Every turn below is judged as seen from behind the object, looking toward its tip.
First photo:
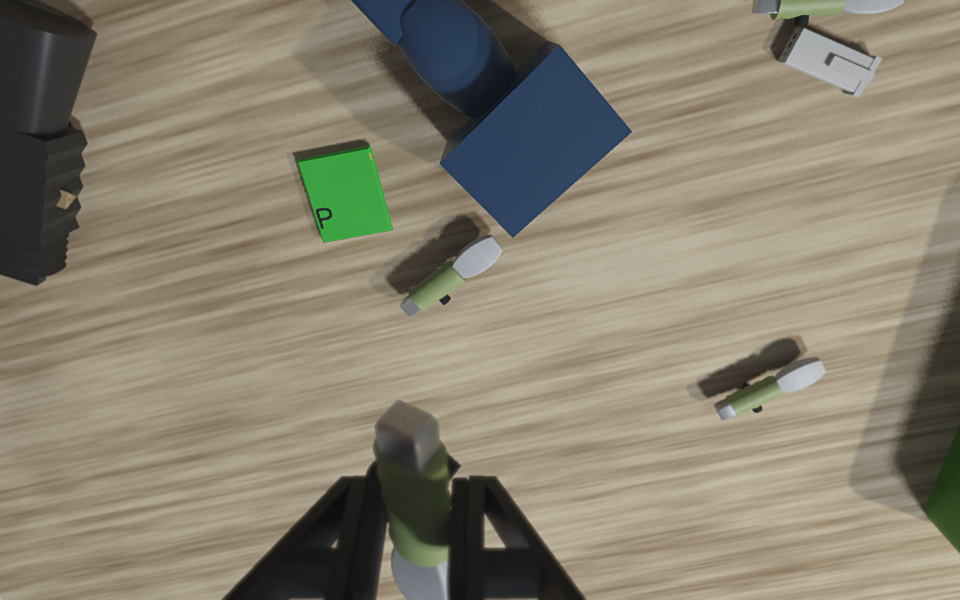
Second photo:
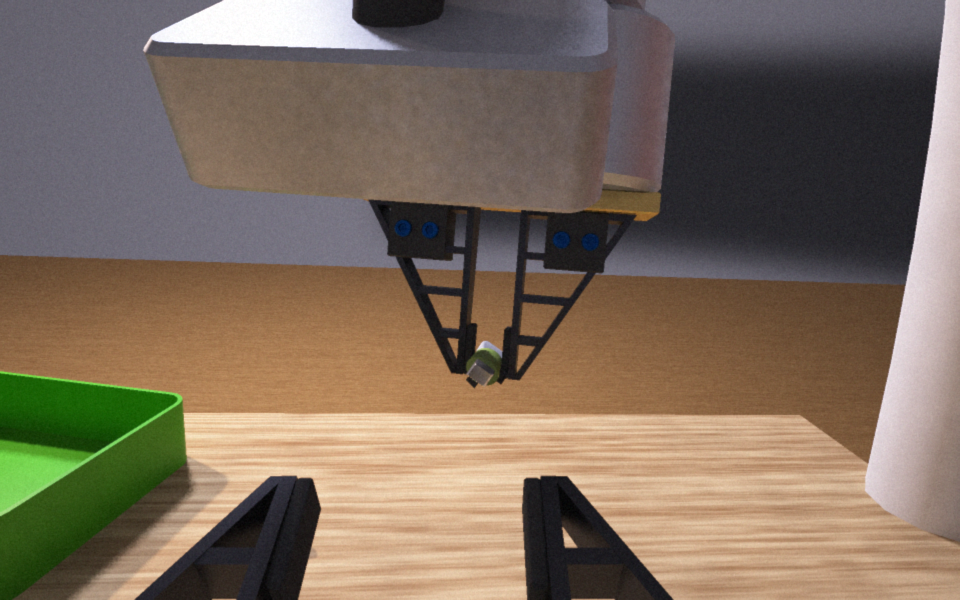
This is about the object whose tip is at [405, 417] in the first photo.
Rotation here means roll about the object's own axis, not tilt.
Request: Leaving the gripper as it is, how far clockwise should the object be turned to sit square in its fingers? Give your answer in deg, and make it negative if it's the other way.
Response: 30
